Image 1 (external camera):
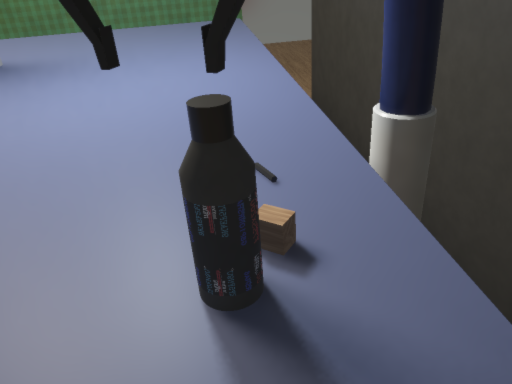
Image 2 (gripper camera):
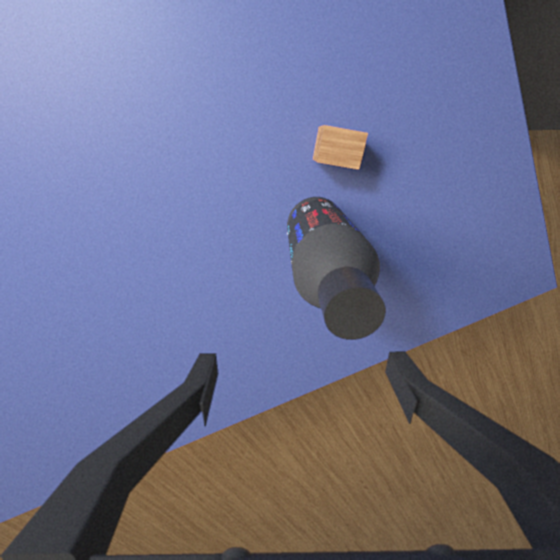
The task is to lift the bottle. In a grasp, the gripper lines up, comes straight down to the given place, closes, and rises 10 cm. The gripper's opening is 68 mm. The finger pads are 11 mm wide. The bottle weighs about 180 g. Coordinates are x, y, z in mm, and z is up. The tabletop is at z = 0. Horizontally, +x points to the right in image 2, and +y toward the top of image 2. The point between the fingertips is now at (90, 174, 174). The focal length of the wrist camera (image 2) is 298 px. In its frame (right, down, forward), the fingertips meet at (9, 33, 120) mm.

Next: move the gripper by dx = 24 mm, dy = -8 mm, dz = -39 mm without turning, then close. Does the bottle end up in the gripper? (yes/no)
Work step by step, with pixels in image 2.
Open fingertips: (277, 324) and (405, 323)
Their height above the table: 135 mm
Way in: clear.
The fingers overlap it by 18 mm from their tips.
They only catch its edge, so the first finger pushes it aside.
Answer: no

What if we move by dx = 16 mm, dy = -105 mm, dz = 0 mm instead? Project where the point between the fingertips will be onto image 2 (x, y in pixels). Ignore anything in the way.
(324, 510)

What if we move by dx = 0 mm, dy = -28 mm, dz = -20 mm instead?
(297, 378)

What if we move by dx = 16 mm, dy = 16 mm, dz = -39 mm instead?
(329, 283)

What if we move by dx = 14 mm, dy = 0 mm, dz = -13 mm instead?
(332, 342)
